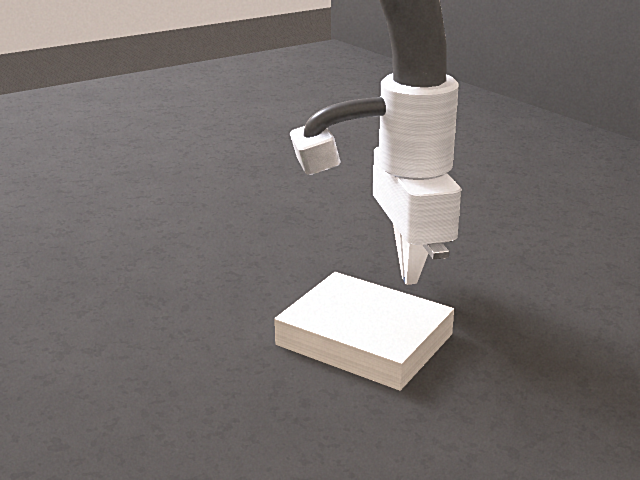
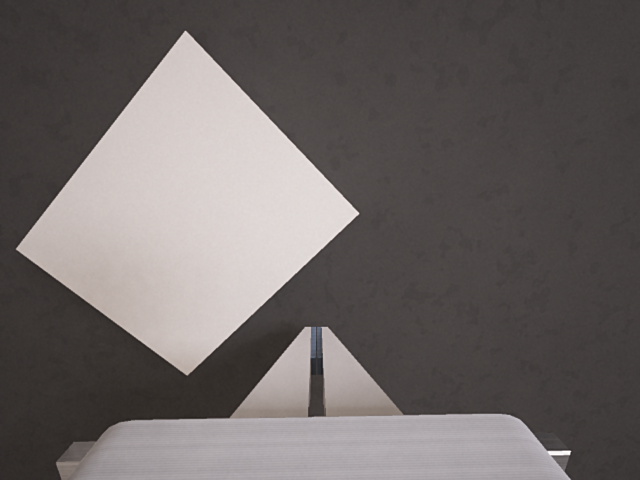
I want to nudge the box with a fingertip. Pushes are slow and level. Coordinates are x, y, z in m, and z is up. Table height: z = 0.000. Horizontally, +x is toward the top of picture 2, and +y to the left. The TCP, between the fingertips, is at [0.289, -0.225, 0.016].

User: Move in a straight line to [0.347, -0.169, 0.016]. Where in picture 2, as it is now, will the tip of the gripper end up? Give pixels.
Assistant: [183, 215]

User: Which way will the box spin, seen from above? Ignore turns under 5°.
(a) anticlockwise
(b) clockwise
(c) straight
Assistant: c

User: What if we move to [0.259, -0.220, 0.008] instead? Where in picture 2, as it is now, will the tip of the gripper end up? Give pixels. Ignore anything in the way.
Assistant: [306, 375]

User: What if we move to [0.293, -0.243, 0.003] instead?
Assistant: [350, 312]
